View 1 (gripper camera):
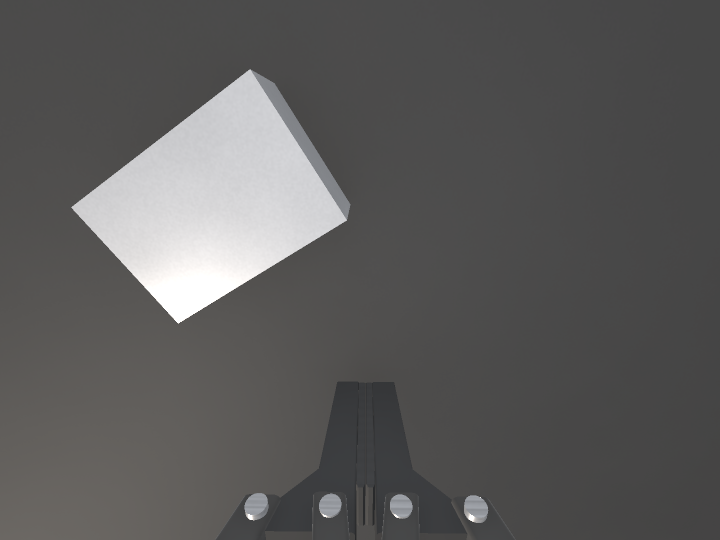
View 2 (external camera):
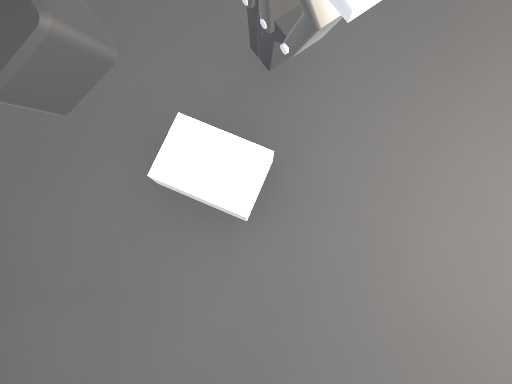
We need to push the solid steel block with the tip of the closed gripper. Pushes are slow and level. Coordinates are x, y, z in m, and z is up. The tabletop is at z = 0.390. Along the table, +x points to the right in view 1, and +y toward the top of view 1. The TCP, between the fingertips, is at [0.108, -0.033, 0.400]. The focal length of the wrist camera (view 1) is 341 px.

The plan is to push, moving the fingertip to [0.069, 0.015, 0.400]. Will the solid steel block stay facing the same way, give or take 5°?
No

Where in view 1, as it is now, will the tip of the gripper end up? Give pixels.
[222, 257]

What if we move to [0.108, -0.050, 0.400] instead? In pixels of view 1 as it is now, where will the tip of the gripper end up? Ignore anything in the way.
[365, 438]
